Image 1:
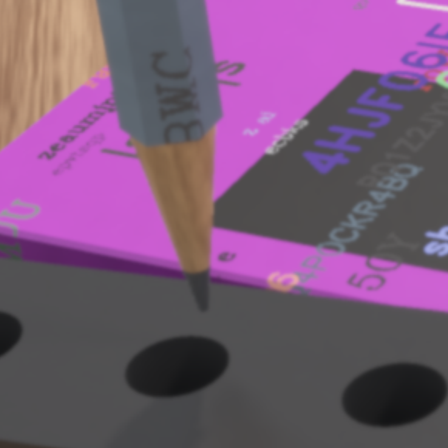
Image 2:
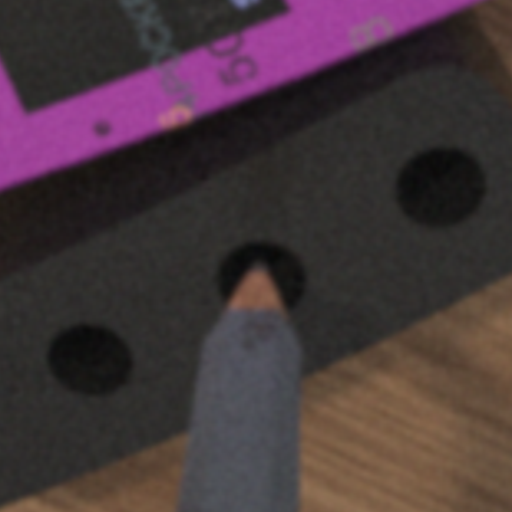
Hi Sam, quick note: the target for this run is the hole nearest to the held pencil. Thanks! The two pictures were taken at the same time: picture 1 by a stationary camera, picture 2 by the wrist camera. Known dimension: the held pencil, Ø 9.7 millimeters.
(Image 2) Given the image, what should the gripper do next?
Swing the held pencil's back end 3 deg away from the viewer, pivoting on its leading end. Shift the held pencil 4.2 mm away from the viewer. Then guide it straight in.
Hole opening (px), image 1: (177, 366)
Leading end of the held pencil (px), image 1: (203, 309)
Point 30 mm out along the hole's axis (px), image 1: (113, 104)
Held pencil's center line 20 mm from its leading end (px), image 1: (173, 132)
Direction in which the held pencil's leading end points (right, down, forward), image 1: [0.02, 0.83, 0.56]
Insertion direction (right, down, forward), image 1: [0.06, 0.81, 0.59]
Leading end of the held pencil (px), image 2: (259, 265)
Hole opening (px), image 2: (261, 280)
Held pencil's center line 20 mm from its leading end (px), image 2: (253, 340)
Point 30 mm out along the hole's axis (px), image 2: (249, 410)
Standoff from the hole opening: 4.7 mm
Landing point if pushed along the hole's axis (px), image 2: (260, 248)
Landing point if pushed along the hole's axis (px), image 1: (212, 347)
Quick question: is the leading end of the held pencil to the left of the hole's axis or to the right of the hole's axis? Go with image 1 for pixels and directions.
Right
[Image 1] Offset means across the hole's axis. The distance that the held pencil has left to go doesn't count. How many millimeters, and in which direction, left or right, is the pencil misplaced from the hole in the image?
3.8 mm, right
